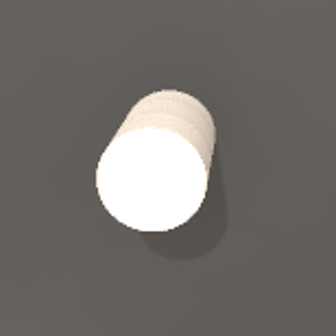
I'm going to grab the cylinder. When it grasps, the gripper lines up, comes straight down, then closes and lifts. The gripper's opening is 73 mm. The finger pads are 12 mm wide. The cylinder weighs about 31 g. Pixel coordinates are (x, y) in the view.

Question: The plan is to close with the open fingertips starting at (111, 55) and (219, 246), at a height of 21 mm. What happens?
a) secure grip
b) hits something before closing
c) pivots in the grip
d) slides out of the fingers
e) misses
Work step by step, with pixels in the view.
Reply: Way in: clear.
The fingers overlap it by 22 mm from their tips.
Width at the pads: 31 mm
Once gripped, the pads press on it head-on.
Weight: about 31 g
Center of mass: (161, 155), 2 mm horizontally from the middle of where it's gripped
The pads can hold that.
Answer: a
